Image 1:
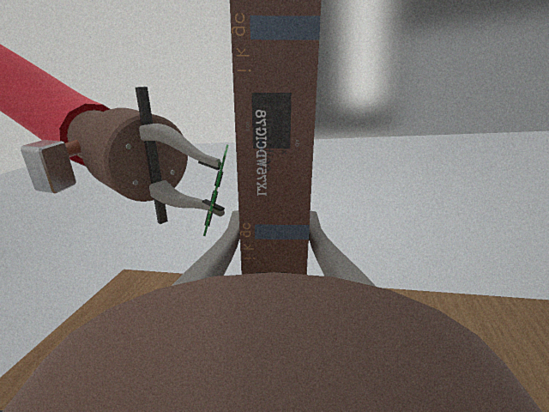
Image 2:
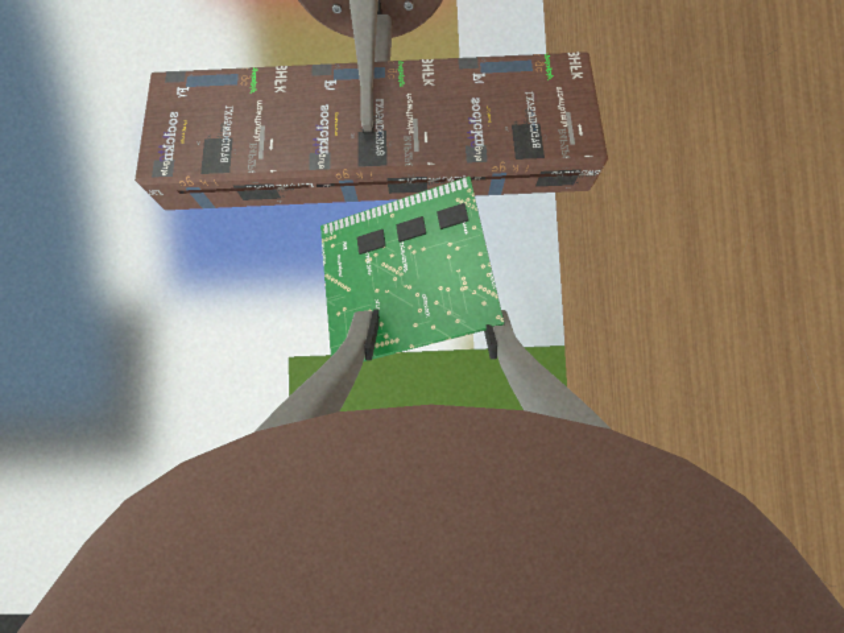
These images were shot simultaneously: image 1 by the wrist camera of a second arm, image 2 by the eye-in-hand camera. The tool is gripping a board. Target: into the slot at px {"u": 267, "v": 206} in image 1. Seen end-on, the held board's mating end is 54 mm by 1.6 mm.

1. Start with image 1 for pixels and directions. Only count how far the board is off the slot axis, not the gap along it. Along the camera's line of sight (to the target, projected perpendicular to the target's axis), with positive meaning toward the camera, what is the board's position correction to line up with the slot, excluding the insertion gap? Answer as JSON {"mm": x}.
{"mm": 15.5}
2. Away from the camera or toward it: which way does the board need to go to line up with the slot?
toward
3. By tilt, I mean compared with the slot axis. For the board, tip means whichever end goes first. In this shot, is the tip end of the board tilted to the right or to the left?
It's tilted to the right.
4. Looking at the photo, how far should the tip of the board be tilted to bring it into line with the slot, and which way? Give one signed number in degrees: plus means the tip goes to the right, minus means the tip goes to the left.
-4°
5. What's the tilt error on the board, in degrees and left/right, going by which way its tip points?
4° right
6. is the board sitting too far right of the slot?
no
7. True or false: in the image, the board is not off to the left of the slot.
False
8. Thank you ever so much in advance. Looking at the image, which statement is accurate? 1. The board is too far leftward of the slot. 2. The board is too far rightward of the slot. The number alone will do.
1
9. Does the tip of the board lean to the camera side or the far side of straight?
It leans to the camera side, by 8°.
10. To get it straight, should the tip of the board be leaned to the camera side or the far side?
Lean it 8° to the far side.
